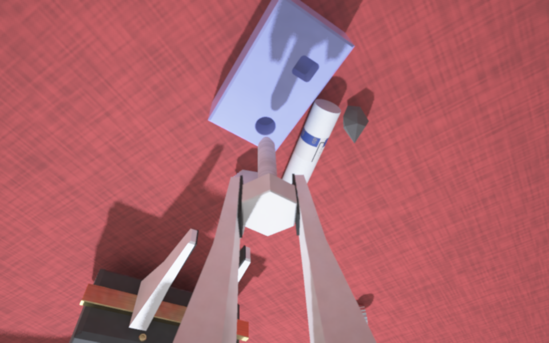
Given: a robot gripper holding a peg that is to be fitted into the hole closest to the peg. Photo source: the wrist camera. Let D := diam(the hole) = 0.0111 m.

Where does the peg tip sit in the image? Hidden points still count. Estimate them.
(266, 140)
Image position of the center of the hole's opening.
(265, 126)
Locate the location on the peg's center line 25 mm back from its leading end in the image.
(267, 168)
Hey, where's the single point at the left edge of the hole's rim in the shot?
(255, 126)
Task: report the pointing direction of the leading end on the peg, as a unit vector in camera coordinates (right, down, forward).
[-0.04, -0.58, 0.81]
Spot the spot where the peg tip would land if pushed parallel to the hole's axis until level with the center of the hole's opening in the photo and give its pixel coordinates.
(265, 127)
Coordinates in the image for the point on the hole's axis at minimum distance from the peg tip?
(266, 139)
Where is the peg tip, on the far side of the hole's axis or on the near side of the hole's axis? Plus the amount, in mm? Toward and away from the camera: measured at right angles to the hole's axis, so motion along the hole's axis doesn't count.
far side, 1.0 mm
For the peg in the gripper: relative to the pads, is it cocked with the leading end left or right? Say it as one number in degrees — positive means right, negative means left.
0
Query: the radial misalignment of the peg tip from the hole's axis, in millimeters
1.0 mm
